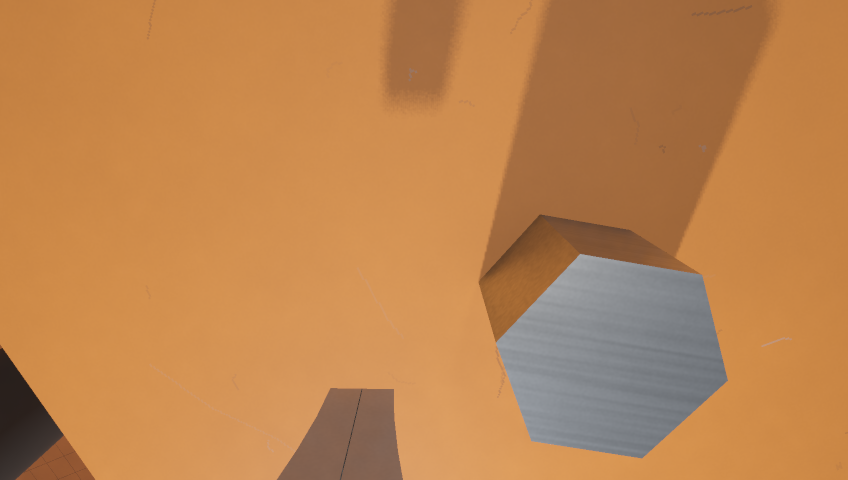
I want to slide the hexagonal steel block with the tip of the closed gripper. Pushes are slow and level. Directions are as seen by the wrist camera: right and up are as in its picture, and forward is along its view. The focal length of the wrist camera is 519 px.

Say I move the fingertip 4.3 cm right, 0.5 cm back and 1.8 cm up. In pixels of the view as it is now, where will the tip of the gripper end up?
(559, 324)

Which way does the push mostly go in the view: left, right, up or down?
right

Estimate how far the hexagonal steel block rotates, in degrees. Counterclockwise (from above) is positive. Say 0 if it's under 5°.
-25

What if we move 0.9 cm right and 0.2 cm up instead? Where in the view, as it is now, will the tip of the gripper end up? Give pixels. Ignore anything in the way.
(402, 392)

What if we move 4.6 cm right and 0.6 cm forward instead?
(559, 391)
